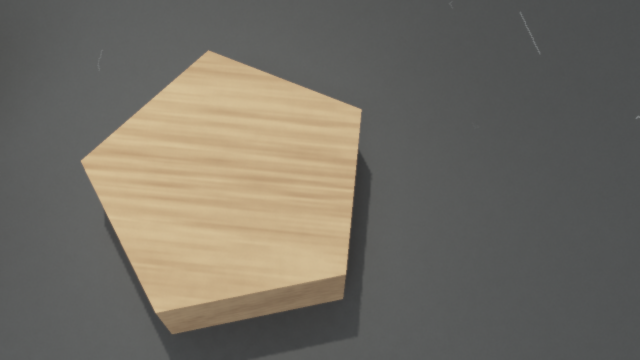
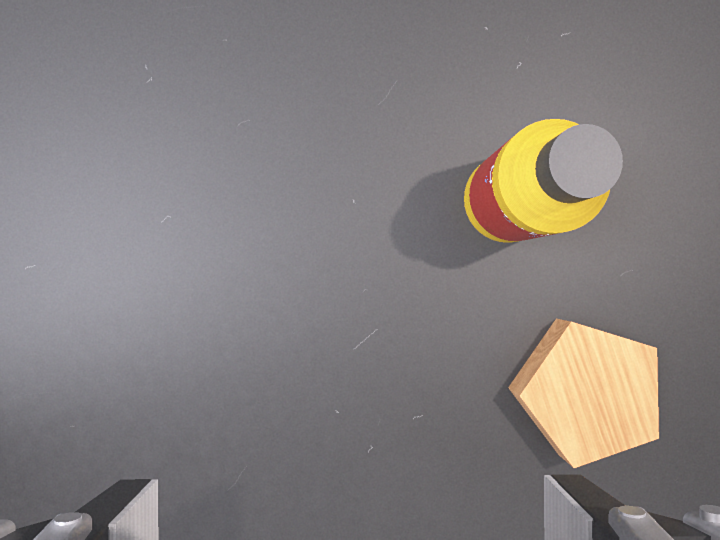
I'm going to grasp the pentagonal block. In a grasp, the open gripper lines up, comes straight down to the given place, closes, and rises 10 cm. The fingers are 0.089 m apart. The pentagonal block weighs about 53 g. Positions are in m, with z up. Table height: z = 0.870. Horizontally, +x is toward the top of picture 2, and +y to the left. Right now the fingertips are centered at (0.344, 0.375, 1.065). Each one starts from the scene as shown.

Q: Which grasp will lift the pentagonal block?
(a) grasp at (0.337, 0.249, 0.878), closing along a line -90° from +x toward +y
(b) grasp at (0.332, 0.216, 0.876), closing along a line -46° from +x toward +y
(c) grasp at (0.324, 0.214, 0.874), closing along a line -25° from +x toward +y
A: (a)

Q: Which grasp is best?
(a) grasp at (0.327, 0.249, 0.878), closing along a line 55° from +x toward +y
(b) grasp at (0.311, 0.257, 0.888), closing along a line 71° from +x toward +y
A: (a)

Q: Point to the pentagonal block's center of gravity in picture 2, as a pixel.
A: (587, 390)

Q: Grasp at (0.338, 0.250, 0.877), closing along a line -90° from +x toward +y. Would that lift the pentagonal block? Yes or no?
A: Yes

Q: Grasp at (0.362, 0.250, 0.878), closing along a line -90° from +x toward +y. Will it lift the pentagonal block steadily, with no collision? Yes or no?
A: Yes

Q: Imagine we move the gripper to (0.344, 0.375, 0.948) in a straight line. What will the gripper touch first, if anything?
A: Nothing

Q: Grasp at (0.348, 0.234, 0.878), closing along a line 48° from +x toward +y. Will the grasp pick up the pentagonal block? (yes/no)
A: yes

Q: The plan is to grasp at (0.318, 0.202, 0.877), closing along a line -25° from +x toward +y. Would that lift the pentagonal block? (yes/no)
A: no

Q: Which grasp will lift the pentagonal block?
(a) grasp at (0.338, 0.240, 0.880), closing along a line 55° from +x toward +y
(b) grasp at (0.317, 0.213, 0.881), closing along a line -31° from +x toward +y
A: (a)

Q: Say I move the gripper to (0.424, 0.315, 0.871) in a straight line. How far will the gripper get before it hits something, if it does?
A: About 0.170 m

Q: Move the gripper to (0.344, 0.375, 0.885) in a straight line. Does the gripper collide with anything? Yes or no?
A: No
